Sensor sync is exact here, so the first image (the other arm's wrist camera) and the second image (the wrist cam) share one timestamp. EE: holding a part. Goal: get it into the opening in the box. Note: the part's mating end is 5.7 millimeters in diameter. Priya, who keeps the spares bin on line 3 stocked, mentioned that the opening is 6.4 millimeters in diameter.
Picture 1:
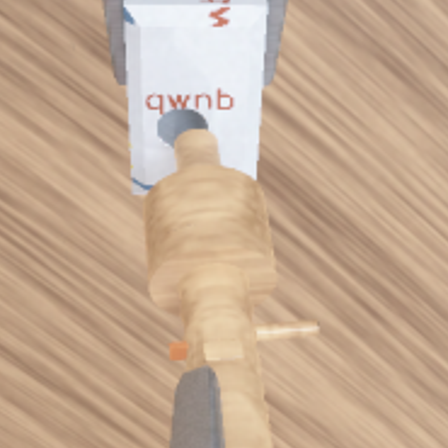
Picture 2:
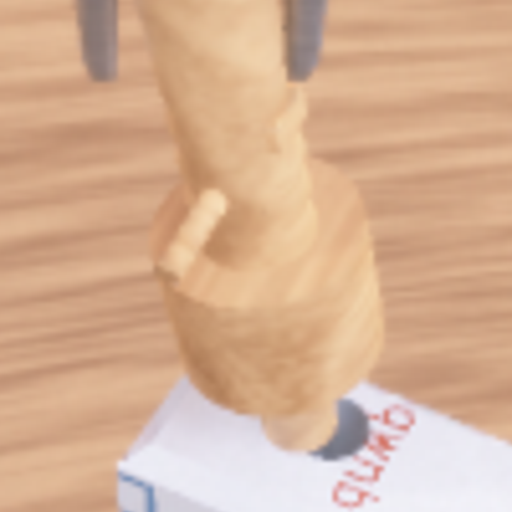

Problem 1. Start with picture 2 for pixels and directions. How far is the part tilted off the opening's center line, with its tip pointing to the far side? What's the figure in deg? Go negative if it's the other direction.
+1

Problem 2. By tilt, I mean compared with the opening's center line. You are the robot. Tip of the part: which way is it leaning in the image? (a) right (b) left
a

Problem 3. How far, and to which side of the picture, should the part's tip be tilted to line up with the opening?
10° to the left

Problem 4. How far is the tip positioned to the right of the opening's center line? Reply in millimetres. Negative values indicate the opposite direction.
-2.2
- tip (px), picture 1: x=195, y=143
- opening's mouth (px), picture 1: x=182, y=128
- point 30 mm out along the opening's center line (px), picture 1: x=182, y=300
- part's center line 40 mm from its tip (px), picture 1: x=229, y=420
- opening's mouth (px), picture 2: x=328, y=426
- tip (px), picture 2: x=300, y=425
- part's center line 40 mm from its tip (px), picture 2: x=214, y=37
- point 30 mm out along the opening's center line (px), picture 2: x=352, y=147
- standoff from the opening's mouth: 0.9 mm
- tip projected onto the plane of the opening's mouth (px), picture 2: x=299, y=433
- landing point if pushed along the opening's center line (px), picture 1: x=195, y=138

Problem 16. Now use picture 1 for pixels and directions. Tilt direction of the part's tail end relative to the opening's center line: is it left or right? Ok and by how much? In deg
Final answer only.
right, 5°
